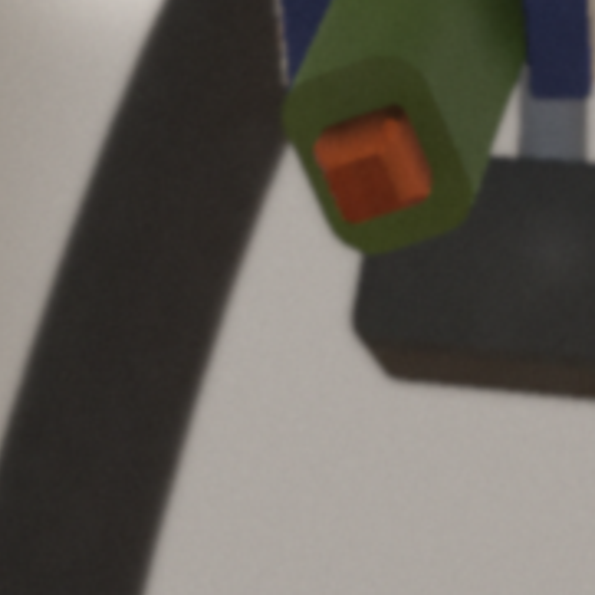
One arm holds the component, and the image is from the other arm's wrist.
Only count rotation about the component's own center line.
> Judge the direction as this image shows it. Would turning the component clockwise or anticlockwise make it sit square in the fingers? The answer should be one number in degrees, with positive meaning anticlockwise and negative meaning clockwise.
-19
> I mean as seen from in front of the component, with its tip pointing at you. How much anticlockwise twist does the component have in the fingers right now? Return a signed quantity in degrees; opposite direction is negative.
19
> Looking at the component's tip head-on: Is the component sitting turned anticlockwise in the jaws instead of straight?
yes
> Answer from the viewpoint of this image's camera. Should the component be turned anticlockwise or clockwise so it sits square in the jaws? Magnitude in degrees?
clockwise, 19 degrees
